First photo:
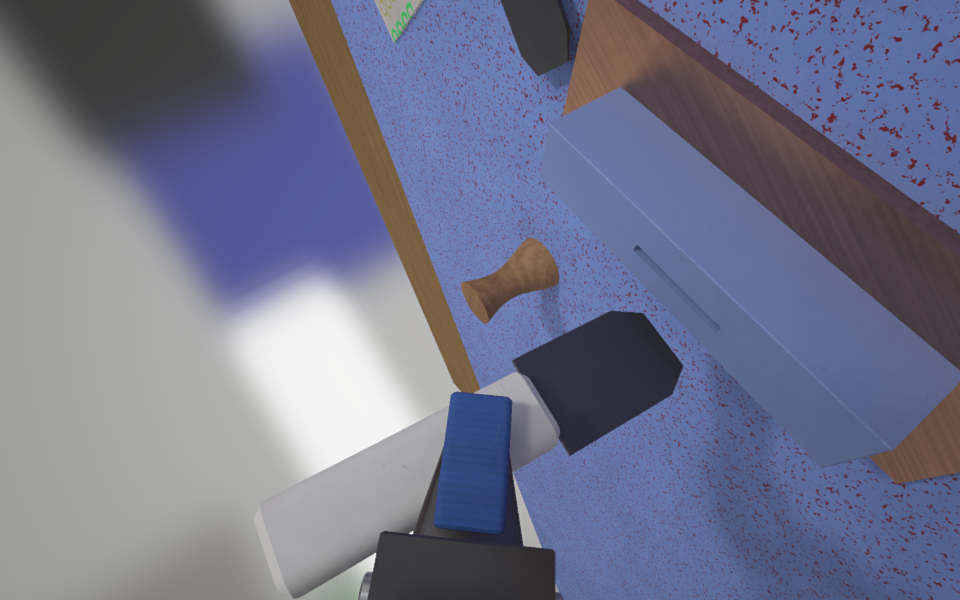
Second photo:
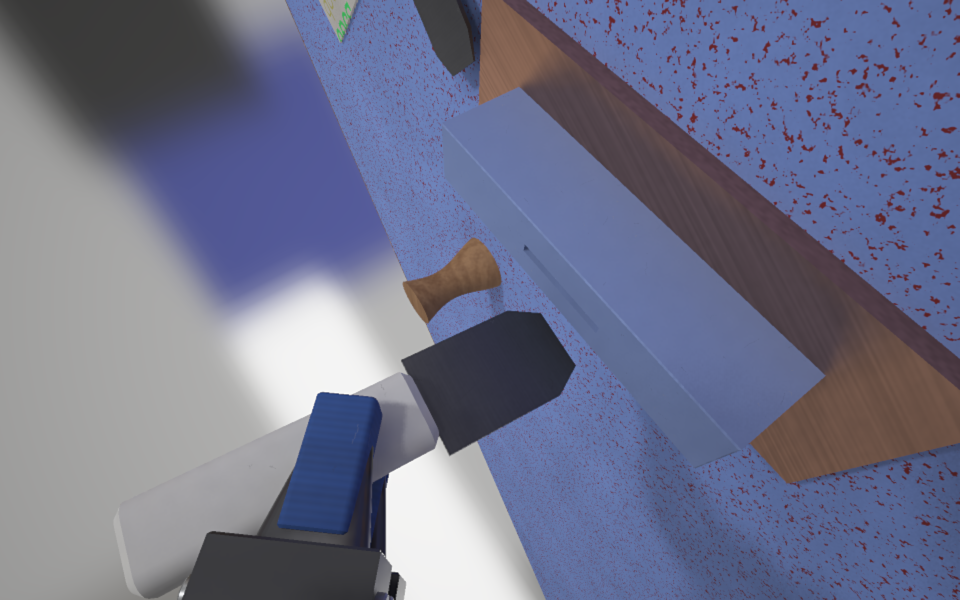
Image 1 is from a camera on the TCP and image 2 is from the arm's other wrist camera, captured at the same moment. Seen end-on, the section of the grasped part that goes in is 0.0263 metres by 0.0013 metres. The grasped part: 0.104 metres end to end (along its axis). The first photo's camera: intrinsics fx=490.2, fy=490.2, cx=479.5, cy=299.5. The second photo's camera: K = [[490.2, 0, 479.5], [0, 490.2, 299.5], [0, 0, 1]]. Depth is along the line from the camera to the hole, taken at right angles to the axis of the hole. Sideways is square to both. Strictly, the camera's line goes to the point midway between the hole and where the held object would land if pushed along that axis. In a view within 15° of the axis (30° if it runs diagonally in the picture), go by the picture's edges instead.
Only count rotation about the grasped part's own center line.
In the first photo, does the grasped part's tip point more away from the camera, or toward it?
away
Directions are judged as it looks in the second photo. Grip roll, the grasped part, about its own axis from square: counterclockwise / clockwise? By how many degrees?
clockwise, 7°
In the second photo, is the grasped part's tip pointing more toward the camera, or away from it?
away
